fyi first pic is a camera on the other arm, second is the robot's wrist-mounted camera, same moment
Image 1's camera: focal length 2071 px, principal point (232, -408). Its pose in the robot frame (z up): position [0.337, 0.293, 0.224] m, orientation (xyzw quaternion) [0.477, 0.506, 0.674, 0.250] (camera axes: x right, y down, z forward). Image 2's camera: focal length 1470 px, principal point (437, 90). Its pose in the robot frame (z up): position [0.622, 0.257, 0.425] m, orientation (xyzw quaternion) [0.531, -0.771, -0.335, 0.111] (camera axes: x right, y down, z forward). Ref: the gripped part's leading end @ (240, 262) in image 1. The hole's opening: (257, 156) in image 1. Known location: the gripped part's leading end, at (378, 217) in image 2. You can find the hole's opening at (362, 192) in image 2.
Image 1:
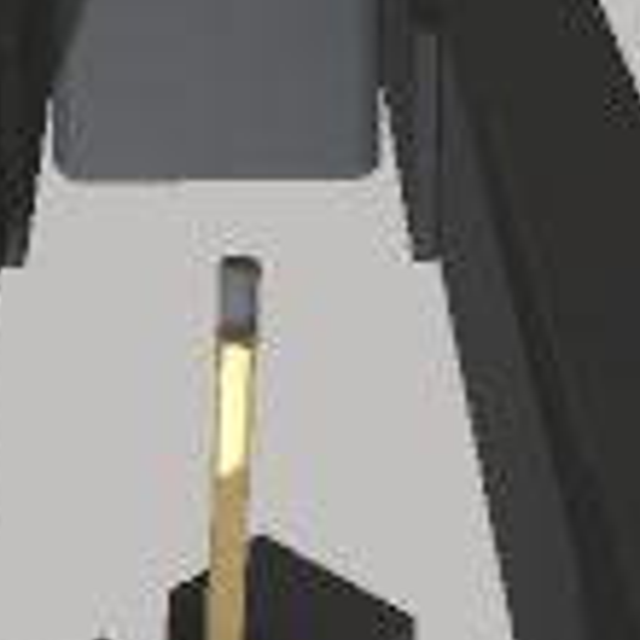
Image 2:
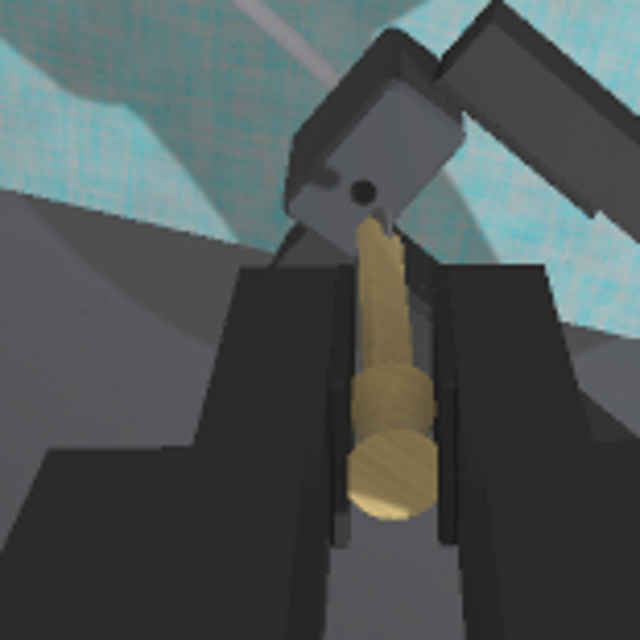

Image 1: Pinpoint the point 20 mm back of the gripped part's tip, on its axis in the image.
(230, 490)
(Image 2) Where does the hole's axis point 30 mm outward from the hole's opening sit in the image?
(359, 293)
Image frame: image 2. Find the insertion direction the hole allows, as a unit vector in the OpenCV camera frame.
[-0.03, -0.37, 0.93]
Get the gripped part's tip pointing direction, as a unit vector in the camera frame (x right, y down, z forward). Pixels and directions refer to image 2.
[-0.07, -0.33, 0.94]
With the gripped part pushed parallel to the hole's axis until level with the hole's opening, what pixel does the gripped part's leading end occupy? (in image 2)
(378, 191)
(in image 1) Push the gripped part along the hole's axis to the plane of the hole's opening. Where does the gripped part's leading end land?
(239, 163)
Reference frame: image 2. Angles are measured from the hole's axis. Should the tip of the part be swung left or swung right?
It should be swung right.
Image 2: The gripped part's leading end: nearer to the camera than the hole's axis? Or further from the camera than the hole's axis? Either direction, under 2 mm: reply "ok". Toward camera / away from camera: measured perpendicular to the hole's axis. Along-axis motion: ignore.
ok
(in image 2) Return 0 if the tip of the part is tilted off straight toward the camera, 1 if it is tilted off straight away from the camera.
1
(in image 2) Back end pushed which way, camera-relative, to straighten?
Away from the camera.
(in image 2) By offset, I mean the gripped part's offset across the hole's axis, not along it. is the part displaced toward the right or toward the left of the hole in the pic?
toward the right
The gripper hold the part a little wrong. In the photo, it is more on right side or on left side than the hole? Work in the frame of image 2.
Right side
